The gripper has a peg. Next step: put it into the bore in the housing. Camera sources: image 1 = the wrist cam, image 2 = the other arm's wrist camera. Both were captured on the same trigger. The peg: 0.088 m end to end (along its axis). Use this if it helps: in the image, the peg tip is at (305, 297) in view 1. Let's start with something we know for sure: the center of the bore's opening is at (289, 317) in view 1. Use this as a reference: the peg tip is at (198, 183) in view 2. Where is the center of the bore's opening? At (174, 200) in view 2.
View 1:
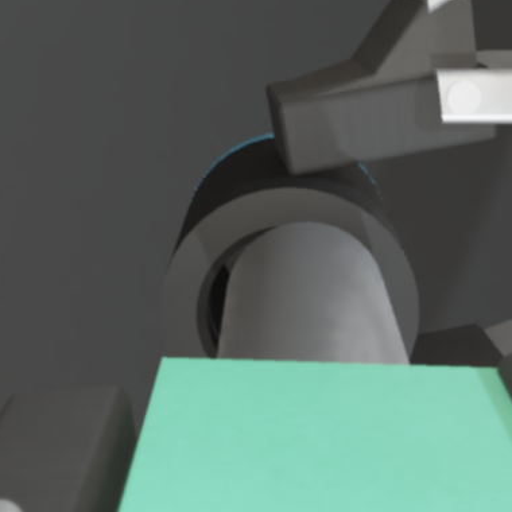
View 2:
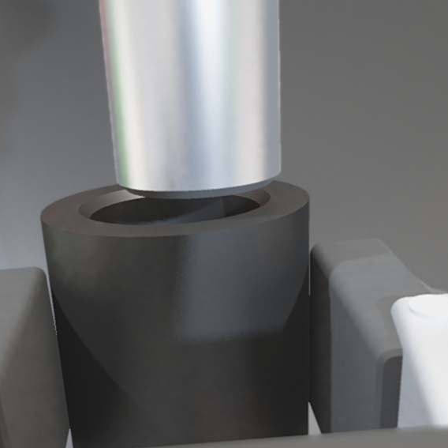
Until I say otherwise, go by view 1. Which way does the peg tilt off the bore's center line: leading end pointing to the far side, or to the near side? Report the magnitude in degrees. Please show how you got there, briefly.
Leading end at (305, 297)
50 mm back along its center line: (318, 458)
If it were straight, that would be at (318, 458)
The difference has a component of 0.0 px to the near side
At about 9.85 px/mm, that's 0.0 / 9.85 = 0.0 mm
Its rear end leans asin(0.0 / 50) = 0° that way
So: 0°

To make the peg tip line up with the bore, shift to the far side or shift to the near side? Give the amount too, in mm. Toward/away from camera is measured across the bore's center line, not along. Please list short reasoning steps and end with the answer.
View 1: leading end at (305, 297), bore at (289, 317)
View 2: leading end at (198, 183), bore at (174, 200)
Let g be the gap along the axis, d the offset away from view 1's camera, and s the offset to the right in view 1
s ≈ 2.3 mm
In view 1 it looks -2.6 mm out along the axis: 0.31 g + 0.95 d - 0.02 s = -2.6
In view 2 it looks 2.0 mm out along the axis: 0.98 g + 0.02 d - 0.21 s = 2.0
Solving: g = 2.6 mm, d = -3.5 mm
So: 3.5 mm to the far side

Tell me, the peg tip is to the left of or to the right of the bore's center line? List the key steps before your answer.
Leading end at (305, 297), bore at (289, 317)
Gap along the axis ≈ 2.7 mm
Pushed straight in, it lands at (305, 291)
Its miss has a component of 16.8 px right
Scale that way ≈ 7.31 px/mm
Offset = 16.8 / 7.31 = 2.3 mm
So: Right
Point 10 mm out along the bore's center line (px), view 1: (290, 341)
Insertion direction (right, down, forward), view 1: [-0.02, -0.39, 0.92]
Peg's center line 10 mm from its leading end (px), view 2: (194, 102)
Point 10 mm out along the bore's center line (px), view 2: (168, 124)
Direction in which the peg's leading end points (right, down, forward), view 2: [0.07, 0.94, 0.33]
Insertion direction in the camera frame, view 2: [0.07, 0.94, 0.33]
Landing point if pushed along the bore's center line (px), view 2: (199, 203)

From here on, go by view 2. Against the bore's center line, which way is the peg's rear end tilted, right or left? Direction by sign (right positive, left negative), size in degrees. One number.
0
